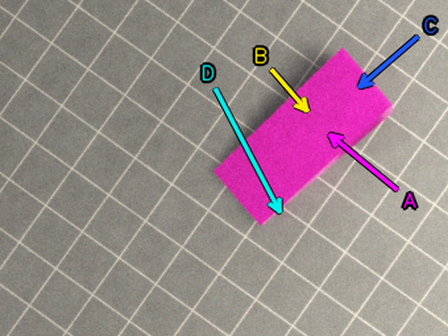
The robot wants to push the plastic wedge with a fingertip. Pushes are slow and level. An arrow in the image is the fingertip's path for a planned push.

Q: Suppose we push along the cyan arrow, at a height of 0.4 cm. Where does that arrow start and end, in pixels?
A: From (215, 89) to (279, 211)

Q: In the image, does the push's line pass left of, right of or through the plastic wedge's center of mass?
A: Left of it

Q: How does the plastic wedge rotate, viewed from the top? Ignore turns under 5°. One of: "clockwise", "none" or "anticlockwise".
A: anticlockwise
